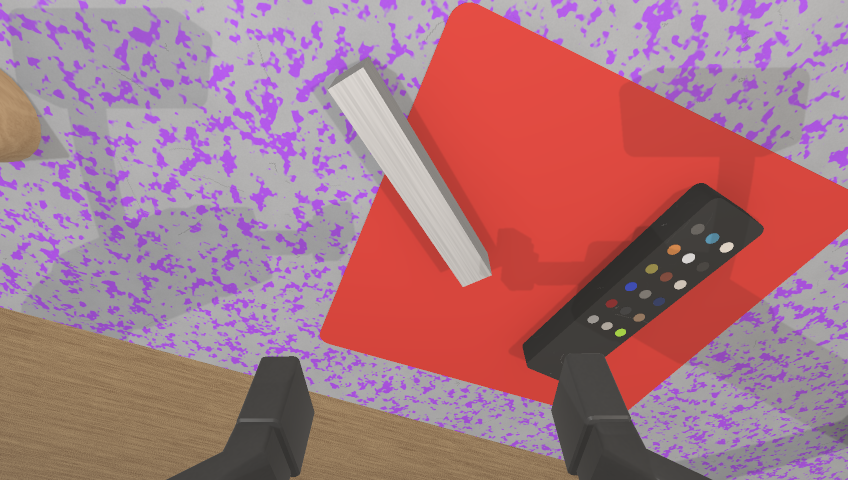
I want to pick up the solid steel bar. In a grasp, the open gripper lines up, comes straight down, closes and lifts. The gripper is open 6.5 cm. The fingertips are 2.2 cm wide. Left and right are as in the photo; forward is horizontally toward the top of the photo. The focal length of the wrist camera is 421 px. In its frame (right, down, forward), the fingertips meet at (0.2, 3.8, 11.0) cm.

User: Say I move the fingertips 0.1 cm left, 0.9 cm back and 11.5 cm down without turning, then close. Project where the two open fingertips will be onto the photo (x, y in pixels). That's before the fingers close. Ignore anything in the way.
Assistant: (361, 197) and (492, 195)

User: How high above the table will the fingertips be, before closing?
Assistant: 2.4 cm

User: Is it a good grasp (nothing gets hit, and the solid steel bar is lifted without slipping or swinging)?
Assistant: No
